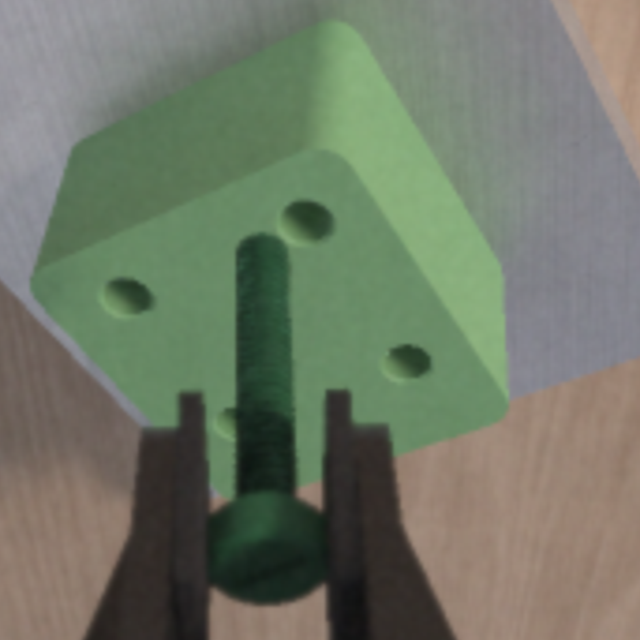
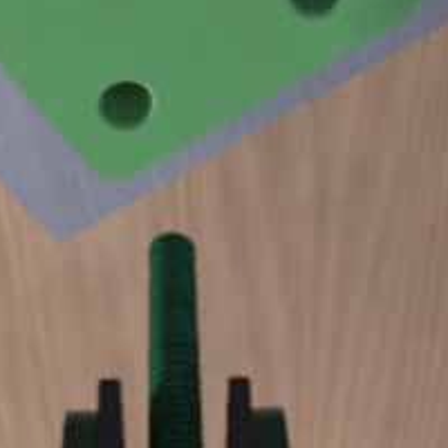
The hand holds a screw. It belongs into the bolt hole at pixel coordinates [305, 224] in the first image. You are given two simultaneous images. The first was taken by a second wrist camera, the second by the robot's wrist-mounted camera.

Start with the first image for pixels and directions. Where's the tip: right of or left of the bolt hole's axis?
left
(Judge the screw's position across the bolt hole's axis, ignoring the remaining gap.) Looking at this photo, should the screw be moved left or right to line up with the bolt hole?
It should be moved right.
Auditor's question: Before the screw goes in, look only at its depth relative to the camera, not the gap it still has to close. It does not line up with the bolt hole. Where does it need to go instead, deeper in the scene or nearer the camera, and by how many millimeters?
Deeper in the scene, 9.2 mm
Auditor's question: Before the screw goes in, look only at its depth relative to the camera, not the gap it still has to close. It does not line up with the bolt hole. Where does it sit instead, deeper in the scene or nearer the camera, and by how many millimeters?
Nearer the camera, 9.2 mm
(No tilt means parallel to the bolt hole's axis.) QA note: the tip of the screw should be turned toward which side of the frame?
Right
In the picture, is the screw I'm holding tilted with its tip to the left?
Yes
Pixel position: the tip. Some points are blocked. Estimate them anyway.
(262, 251)
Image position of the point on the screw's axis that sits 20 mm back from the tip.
(264, 384)
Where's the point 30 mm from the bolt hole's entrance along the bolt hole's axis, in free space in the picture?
(286, 400)
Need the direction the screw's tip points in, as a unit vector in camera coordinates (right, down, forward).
[-0.03, -0.75, 0.66]
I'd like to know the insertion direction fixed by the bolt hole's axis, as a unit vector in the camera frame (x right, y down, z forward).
[0.07, -0.74, 0.67]
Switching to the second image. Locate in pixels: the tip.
(172, 249)
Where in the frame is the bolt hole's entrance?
(127, 105)
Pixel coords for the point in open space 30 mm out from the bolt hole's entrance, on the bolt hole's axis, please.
(150, 263)
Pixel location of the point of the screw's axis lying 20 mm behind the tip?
(174, 365)
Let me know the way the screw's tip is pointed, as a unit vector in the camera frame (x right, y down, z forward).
[-0.03, -0.75, 0.66]
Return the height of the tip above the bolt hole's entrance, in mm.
16.9 mm
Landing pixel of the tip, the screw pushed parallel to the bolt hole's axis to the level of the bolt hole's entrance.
(158, 165)
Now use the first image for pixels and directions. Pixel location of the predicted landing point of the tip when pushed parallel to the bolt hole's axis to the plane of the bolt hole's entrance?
(275, 158)
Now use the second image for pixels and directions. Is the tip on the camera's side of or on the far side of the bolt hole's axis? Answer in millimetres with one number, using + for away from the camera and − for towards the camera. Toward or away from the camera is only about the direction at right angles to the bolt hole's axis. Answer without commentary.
9.9
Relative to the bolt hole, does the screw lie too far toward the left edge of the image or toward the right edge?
It lies too far toward the right edge.
